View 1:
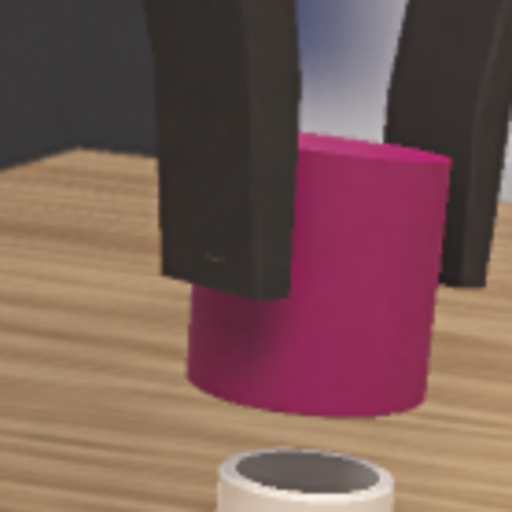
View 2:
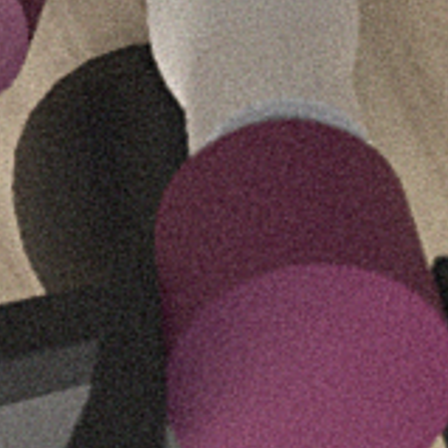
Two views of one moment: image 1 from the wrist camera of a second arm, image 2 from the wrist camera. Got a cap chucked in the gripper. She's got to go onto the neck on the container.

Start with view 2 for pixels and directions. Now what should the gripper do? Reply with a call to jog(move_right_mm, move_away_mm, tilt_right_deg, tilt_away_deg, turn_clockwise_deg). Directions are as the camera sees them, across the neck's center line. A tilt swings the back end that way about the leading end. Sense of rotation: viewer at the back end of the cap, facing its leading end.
jog(1.3, 0.2, 0, 0, 0)
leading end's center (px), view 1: (307, 387)
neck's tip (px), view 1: (308, 472)
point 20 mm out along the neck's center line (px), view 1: (322, 300)
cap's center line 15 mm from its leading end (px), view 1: (318, 254)
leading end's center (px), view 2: (282, 230)
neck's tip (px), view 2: (285, 180)
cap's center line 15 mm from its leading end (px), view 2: (297, 312)
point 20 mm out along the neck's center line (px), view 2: (305, 281)
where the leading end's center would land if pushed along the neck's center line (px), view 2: (273, 181)
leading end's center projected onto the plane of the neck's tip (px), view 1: (300, 473)
